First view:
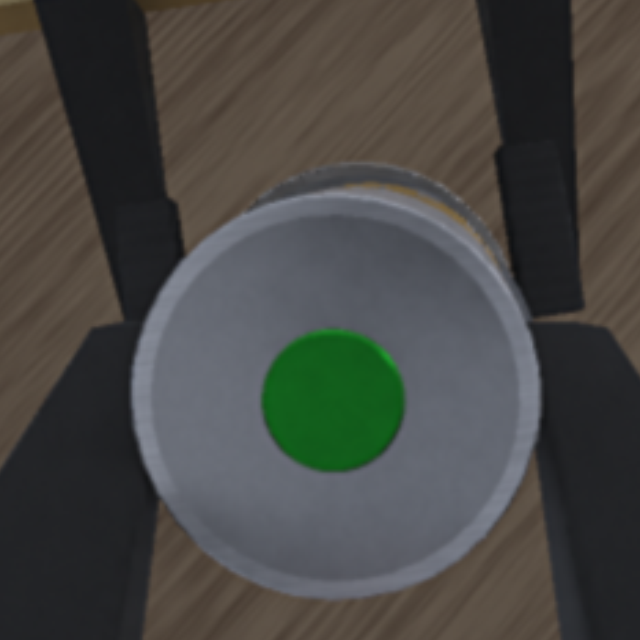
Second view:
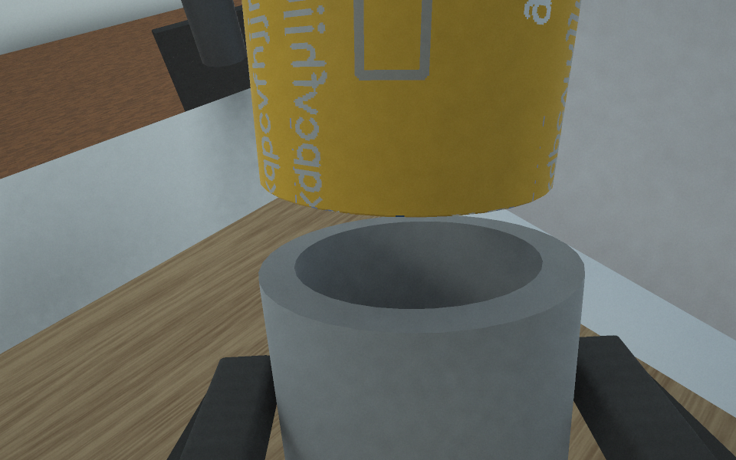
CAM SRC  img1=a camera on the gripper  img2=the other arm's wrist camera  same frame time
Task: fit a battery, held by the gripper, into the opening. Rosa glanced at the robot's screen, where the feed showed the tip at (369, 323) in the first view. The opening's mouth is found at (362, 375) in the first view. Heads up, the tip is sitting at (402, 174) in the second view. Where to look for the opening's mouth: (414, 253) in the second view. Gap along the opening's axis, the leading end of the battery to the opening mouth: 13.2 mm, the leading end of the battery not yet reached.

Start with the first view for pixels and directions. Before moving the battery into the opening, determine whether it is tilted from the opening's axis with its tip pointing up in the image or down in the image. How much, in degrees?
down, 3.7°
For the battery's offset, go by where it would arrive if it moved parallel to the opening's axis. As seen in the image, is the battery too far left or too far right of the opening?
Too far right
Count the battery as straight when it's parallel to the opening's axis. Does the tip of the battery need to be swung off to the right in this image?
No.
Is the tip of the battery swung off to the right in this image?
Yes.
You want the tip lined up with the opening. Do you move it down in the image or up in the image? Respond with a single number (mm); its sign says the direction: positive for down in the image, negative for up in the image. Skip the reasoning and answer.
+9
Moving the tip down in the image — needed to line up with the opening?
yes
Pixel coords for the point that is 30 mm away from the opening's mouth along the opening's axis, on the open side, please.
(366, 429)
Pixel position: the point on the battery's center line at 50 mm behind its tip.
(342, 380)
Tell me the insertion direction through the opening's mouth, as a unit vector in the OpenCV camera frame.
[0.00, -0.15, 0.99]
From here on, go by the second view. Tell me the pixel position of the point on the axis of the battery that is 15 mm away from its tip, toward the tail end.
(405, 35)
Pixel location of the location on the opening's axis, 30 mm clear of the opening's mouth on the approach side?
(407, 31)
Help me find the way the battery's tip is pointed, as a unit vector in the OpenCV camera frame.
[0.01, 0.94, 0.35]
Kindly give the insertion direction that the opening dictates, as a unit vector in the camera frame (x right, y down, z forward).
[0.06, 0.96, 0.28]
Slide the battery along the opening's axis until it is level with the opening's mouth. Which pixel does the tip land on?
(406, 277)
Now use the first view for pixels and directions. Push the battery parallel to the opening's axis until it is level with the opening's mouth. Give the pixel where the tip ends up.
(367, 305)
